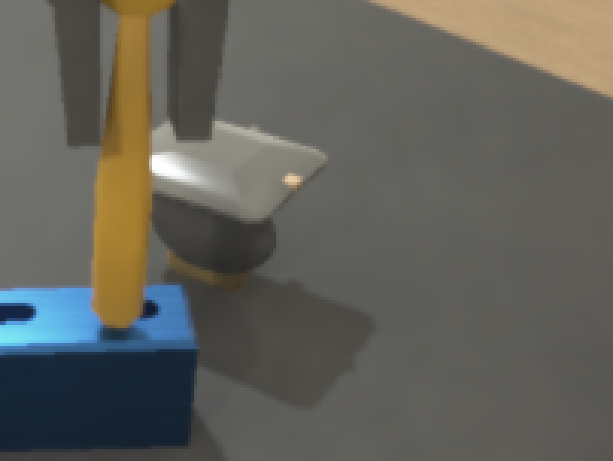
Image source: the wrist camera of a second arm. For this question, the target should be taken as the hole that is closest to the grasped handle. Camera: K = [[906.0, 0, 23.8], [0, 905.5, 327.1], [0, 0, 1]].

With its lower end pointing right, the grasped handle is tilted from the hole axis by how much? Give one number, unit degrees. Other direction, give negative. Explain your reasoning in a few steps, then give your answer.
Lower end at (116, 321)
50 mm back along its center line: (127, 140)
If it were straight, that would be at (119, 140)
The difference has a component of 7.8 px right
At about 4.68 px/mm, that's 7.8 / 4.68 = 1.7 mm
Its top leans asin(1.7 / 50) = 2° that way, so its lower end points left
Answer: -2

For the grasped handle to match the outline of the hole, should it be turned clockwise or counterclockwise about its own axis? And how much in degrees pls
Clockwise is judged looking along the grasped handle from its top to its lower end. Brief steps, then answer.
Across its lower end, its midline runs from (101, 319) to (131, 323)
Matched to the hole, that would run from (101, 321) to (131, 321)
So it's rolled about 12° clockwise
Answer: 12 degrees counterclockwise

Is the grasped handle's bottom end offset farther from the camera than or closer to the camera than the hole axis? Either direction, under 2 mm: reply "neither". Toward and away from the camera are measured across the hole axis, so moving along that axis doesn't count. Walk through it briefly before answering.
Lower end at (116, 321), hole at (131, 309)
Gap along the axis ≈ 1.0 mm
Pushed straight in, it lands at (116, 324)
Its miss has a component of 15.7 px closer to the camera
Scale that way ≈ 2.46 px/mm
Offset = 15.7 / 2.46 = 6.4 mm
Answer: closer

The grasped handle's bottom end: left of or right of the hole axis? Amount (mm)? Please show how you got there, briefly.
Lower end at (116, 321), hole at (131, 309)
Gap along the axis ≈ 1.0 mm
Pushed straight in, it lands at (116, 324)
Its miss has a component of 14.7 px left
Scale that way ≈ 3.98 px/mm
Offset = 14.7 / 3.98 = 3.7 mm
Answer: 3.7 mm left

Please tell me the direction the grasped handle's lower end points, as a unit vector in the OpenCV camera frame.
[0.02, 0.78, 0.63]
